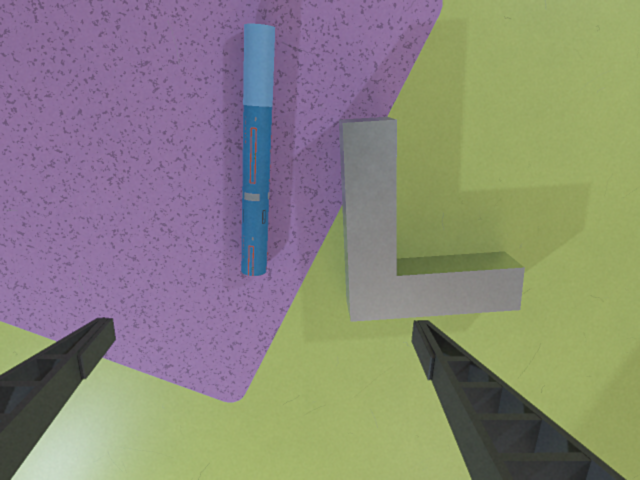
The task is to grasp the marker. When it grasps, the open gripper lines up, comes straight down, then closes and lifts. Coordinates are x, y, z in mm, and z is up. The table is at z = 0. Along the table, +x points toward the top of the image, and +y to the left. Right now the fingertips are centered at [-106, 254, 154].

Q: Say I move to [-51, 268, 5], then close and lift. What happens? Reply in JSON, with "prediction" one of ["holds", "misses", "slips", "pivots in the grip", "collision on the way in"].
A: {"prediction": "holds"}

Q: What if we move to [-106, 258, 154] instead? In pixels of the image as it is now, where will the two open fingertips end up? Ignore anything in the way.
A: [99, 328] and [397, 330]

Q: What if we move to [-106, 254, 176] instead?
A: [75, 378] and [433, 379]
